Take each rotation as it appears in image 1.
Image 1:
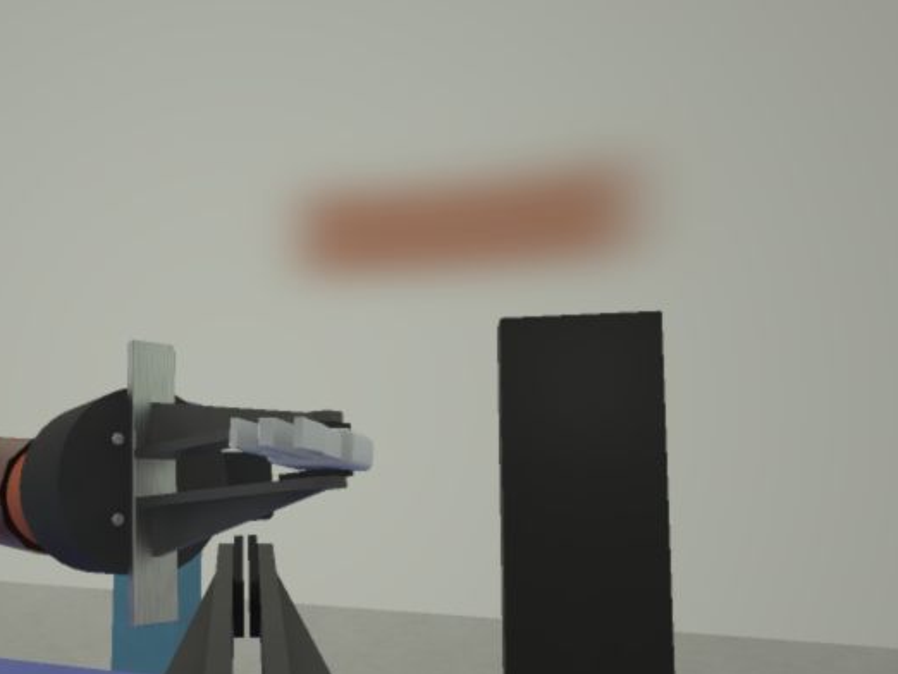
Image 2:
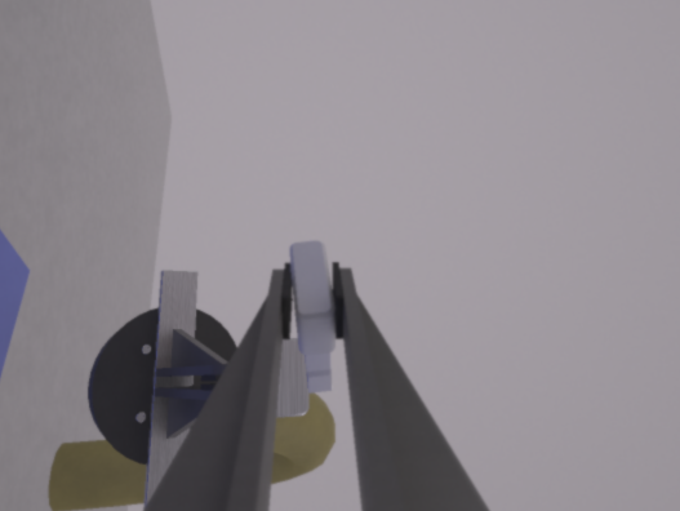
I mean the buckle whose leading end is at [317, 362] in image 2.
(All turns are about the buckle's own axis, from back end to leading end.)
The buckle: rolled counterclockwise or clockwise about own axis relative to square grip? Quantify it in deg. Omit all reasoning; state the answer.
Clockwise, 5°

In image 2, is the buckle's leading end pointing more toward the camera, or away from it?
Away

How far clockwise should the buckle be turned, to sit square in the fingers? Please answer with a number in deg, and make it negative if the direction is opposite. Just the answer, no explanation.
-5
